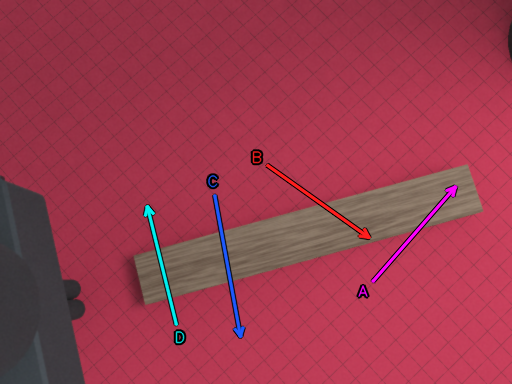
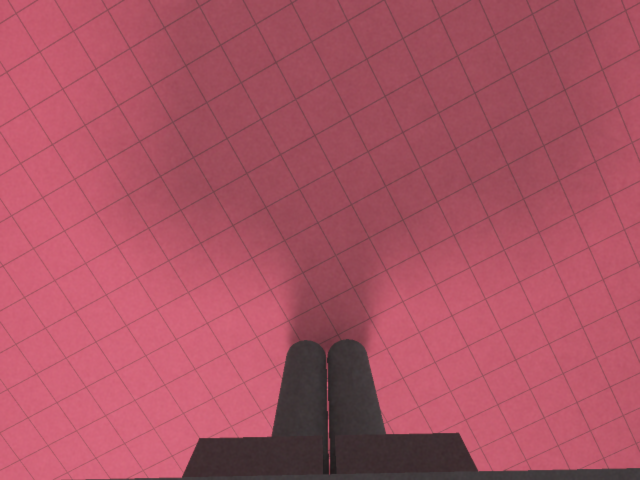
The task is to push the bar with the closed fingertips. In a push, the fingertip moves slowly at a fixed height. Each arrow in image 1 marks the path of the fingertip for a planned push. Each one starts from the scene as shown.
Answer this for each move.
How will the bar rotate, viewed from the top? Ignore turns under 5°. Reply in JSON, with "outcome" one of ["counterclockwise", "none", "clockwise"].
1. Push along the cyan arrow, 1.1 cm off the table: {"outcome": "clockwise"}
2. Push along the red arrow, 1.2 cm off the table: {"outcome": "clockwise"}
